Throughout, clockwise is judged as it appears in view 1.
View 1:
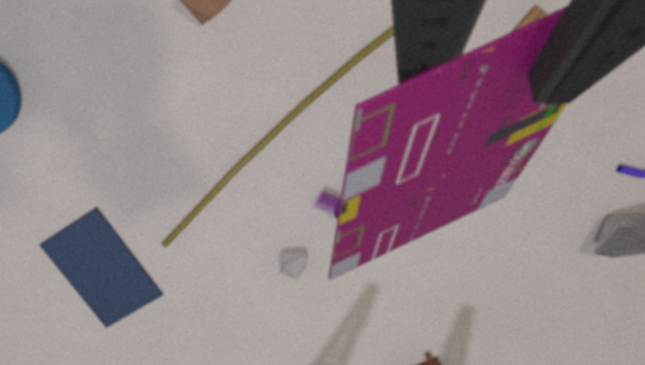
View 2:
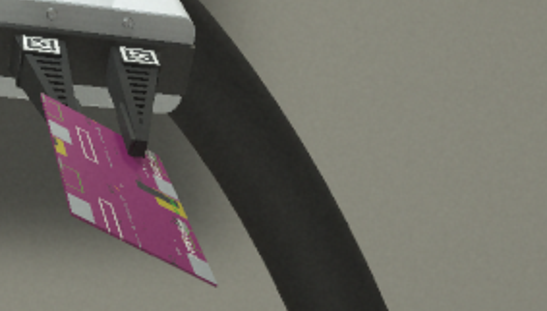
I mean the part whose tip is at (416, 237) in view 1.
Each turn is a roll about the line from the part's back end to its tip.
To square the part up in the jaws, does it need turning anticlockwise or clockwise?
clockwise
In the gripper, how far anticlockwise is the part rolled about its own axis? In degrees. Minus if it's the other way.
24
